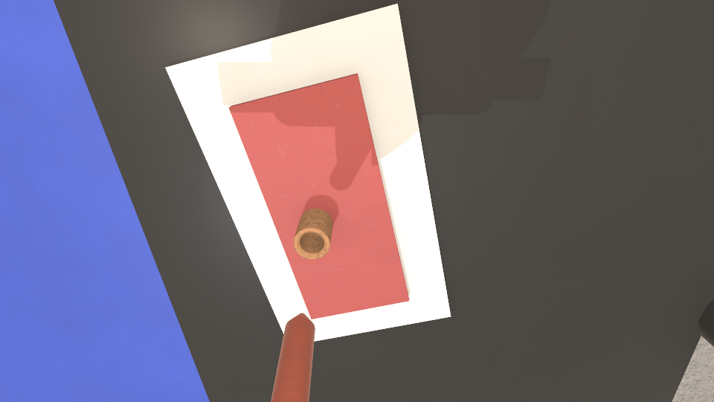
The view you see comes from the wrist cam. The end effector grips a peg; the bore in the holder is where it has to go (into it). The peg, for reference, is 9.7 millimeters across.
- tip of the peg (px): [301, 315]
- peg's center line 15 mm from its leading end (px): [297, 351]
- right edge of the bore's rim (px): [323, 246]
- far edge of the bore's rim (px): [309, 254]
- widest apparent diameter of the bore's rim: 25 px
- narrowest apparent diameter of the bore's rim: 21 px
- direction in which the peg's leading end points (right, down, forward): [-0.04, -0.42, 0.91]
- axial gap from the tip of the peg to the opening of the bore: 3.98 cm
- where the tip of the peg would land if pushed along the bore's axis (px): [314, 251]
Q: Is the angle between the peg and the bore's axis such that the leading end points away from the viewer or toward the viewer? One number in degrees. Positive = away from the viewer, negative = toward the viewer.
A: 1
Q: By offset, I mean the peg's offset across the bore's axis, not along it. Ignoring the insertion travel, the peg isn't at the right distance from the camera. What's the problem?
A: It's too far from the camera.
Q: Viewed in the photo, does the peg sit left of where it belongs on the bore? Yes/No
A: No
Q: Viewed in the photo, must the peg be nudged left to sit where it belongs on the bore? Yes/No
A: Yes
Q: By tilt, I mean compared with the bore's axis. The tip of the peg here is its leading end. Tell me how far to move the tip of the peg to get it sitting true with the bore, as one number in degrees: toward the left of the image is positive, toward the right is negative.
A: -2°
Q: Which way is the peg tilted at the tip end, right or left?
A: Left
